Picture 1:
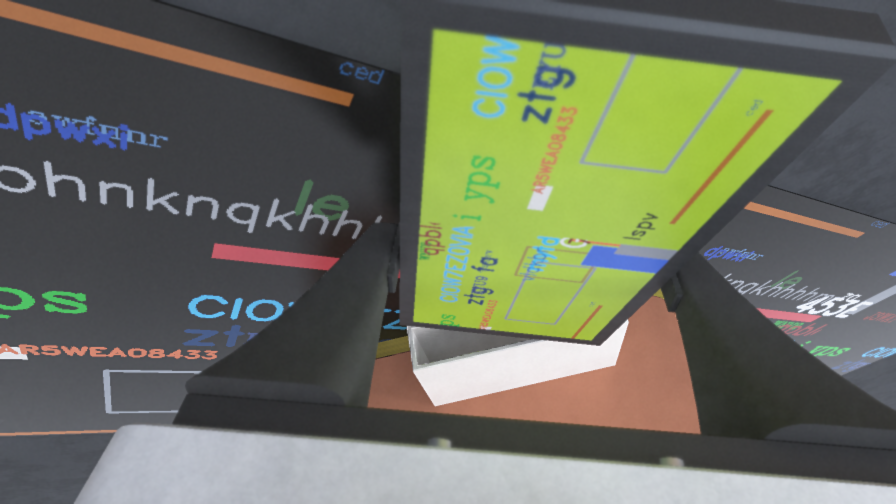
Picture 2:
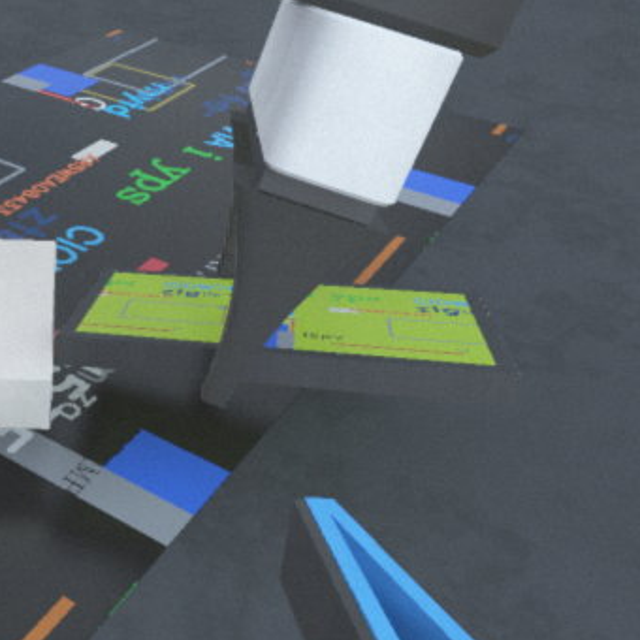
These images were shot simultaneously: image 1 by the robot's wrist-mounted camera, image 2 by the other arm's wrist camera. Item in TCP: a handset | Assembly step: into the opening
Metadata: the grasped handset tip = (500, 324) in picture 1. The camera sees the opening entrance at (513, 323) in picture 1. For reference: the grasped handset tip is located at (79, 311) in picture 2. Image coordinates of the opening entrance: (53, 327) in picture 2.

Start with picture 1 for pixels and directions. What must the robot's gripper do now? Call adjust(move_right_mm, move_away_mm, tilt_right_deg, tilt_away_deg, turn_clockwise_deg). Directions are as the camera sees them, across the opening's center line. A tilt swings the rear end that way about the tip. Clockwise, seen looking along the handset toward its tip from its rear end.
adjust(4.2, 3.1, -14, 5, -15)
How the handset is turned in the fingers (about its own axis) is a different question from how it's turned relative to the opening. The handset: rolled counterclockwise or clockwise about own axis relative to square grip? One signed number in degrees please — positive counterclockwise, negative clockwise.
0
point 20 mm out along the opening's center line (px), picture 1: (510, 294)
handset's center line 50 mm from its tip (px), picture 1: (539, 241)
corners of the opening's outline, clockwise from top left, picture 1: (412, 328), (607, 283), (621, 317), (417, 364)
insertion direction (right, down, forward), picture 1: [0.16, 0.54, 0.83]
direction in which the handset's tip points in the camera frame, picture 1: [-0.08, 0.49, 0.87]
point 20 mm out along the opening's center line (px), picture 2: (123, 329)
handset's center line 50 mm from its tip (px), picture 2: (260, 324)
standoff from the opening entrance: 7.4 mm
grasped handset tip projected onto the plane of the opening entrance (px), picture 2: (53, 310)
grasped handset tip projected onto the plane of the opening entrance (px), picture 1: (502, 334)
